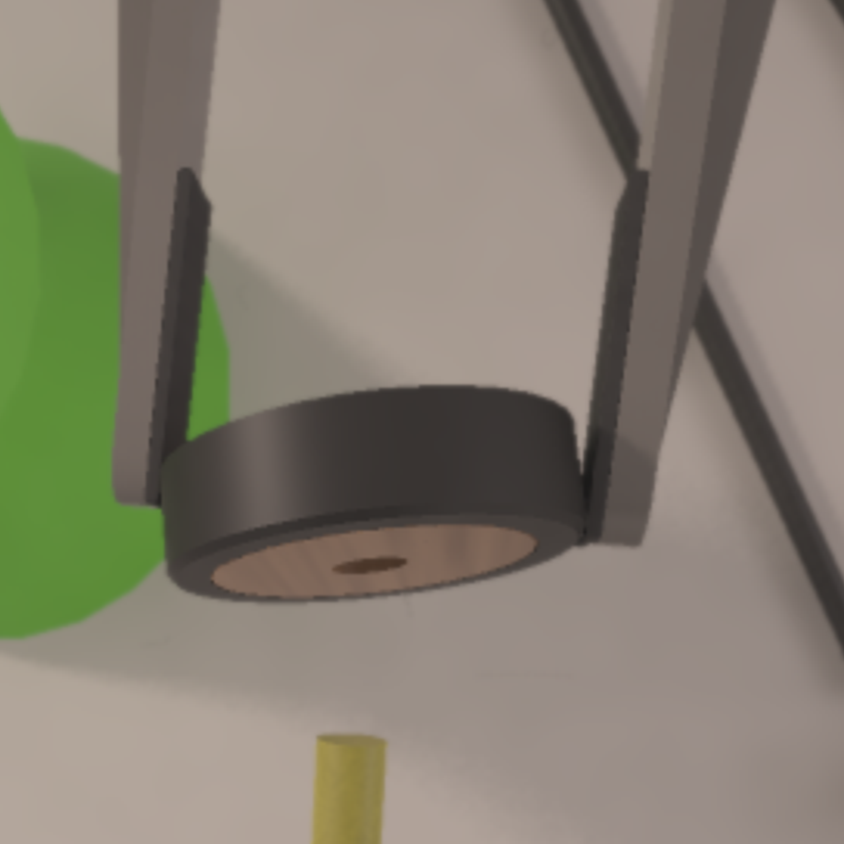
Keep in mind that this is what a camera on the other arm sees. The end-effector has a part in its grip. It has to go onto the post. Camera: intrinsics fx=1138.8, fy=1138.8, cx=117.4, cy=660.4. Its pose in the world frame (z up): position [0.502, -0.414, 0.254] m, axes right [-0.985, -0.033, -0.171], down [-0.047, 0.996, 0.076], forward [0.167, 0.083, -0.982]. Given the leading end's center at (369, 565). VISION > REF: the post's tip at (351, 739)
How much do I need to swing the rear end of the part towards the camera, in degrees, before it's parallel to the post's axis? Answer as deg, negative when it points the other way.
13

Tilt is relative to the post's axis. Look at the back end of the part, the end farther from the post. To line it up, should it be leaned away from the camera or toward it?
Toward it

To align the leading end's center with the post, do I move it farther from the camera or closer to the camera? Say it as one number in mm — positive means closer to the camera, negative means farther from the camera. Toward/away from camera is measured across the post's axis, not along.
11

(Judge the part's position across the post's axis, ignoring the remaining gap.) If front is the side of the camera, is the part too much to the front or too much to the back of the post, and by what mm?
Too much to the back, 11 mm.

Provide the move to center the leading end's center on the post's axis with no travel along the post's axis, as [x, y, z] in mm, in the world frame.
[1.3, 0.4, 11.1]

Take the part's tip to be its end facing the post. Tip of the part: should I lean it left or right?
Left.

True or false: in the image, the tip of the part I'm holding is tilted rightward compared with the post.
True

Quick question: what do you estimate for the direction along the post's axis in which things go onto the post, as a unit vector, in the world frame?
[0.00, 1.00, -0.04]

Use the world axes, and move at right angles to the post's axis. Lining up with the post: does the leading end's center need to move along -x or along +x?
+x

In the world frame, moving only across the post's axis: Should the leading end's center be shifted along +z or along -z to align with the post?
+z

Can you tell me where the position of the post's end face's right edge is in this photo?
(387, 741)

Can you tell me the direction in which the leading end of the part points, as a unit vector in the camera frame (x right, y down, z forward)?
[0.06, 0.99, -0.13]

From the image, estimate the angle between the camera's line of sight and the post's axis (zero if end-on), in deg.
80°

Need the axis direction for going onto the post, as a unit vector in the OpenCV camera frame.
[-0.03, 0.99, 0.12]

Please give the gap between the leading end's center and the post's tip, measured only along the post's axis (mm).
15 mm

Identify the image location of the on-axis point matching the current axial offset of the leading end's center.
(360, 569)

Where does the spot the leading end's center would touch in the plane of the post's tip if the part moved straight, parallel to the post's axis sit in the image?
(361, 719)

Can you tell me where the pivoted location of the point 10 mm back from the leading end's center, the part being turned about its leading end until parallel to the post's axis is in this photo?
(375, 460)
